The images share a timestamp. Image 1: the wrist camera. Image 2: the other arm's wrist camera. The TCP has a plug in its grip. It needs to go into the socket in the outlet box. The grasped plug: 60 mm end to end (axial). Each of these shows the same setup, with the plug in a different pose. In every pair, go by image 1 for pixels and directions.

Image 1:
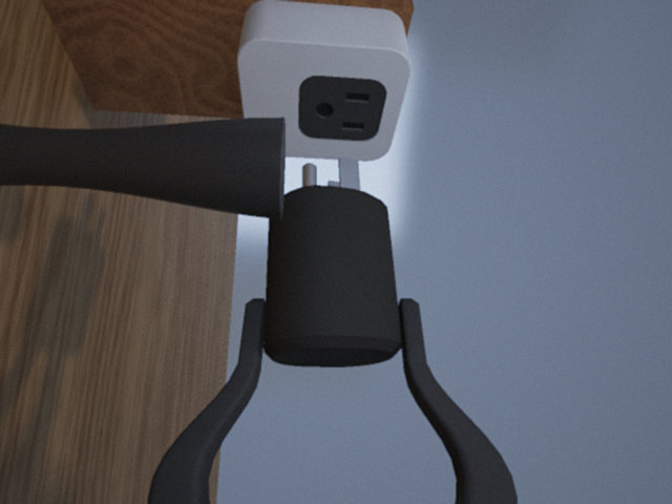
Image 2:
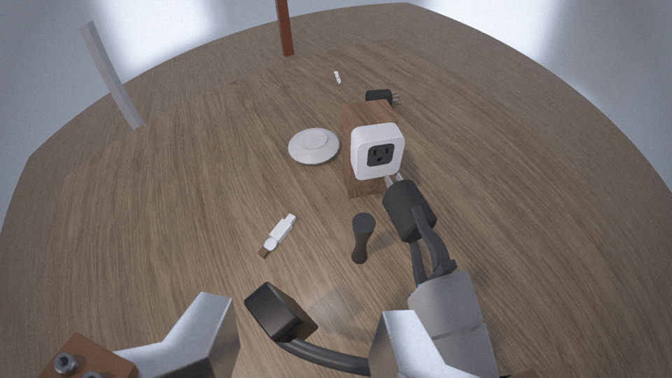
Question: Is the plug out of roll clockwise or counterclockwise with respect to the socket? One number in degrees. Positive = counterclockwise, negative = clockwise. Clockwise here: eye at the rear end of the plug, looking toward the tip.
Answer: -11

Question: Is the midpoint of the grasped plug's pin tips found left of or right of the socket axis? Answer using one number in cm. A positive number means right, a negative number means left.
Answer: -0.5

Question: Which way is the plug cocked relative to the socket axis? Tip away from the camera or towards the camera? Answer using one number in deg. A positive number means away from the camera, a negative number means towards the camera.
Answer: -7
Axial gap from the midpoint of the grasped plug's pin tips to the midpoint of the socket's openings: 2.7 cm

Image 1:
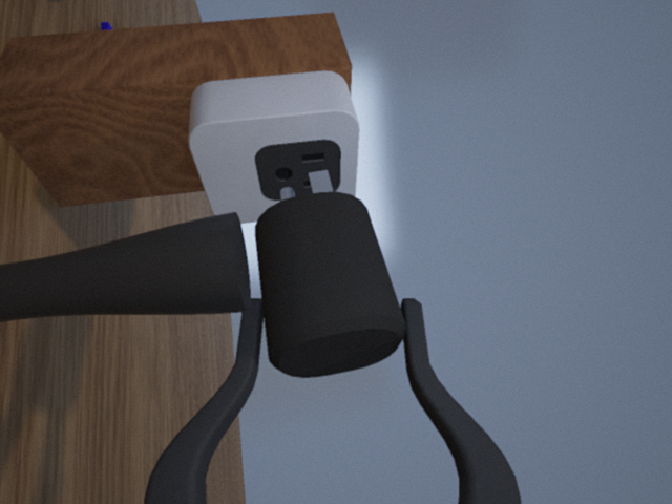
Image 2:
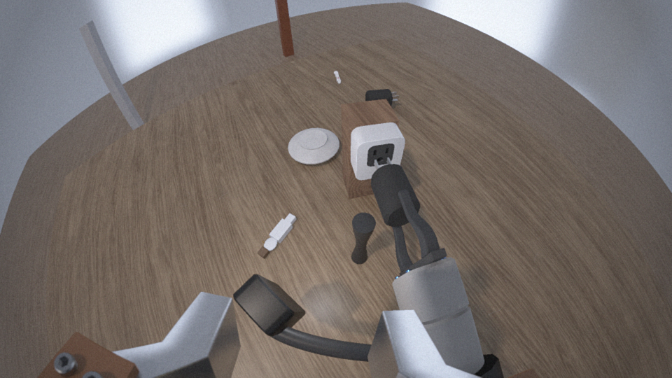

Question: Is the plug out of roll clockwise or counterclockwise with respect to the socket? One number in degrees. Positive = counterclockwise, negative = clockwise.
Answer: 1

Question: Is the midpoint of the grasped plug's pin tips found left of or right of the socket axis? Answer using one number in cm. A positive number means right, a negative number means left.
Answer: 0.1

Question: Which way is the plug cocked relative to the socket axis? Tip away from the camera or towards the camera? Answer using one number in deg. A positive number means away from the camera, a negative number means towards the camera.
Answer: 0
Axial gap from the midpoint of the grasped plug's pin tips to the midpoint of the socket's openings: 1.2 cm

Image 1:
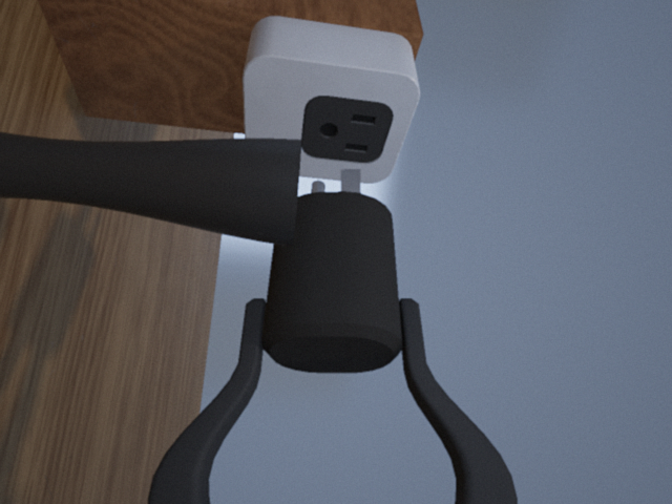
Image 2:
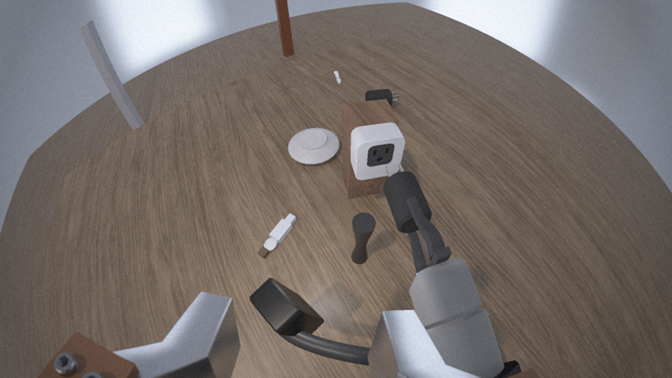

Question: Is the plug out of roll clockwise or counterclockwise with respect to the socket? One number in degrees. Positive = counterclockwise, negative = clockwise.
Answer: 11

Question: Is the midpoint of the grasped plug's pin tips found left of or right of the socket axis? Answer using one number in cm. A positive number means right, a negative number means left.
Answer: -0.4

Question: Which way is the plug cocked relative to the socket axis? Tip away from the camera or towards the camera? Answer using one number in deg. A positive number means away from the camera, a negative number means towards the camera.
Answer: 0
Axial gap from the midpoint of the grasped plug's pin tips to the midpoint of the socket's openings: 1.8 cm

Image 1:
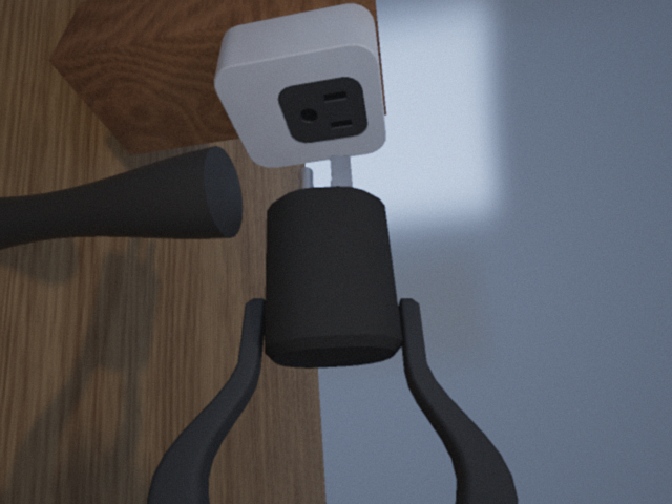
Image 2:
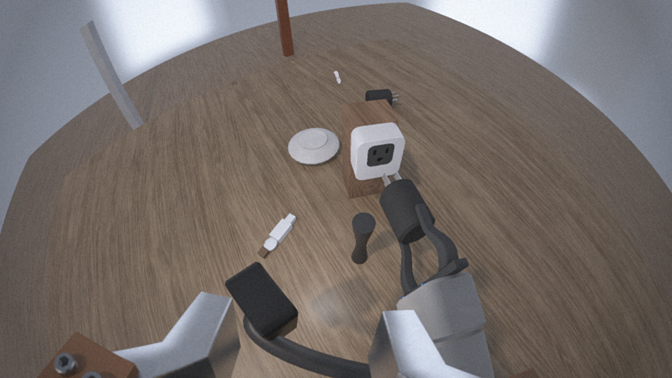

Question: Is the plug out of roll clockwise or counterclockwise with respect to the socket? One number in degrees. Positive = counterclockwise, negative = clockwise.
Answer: -11

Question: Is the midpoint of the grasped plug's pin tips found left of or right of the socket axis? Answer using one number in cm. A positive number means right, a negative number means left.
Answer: 0.0

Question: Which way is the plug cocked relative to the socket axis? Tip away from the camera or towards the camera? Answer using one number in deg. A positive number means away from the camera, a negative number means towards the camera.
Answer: -5
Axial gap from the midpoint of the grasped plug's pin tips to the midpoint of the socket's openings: 3.0 cm

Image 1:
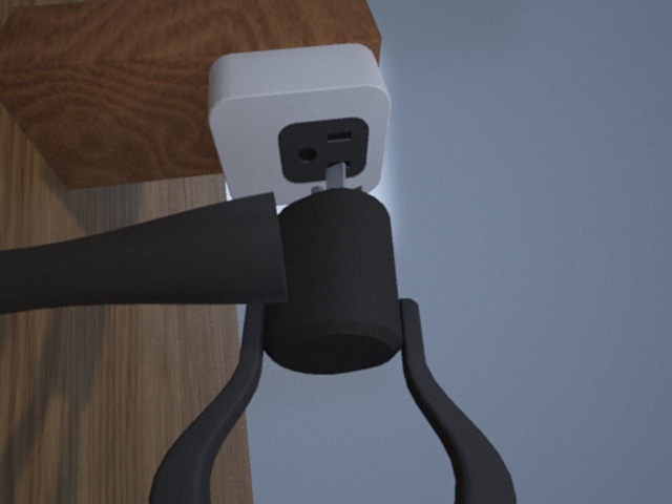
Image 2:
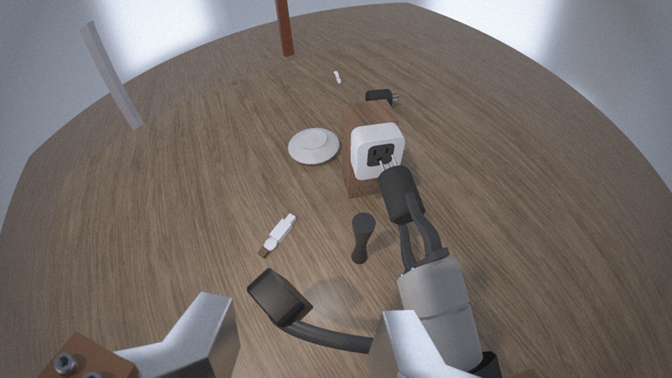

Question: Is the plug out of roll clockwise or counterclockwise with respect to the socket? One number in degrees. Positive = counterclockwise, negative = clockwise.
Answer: 31

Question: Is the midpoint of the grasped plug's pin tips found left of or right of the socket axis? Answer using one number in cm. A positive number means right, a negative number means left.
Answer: 0.1
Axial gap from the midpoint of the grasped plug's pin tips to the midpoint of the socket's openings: 1.0 cm
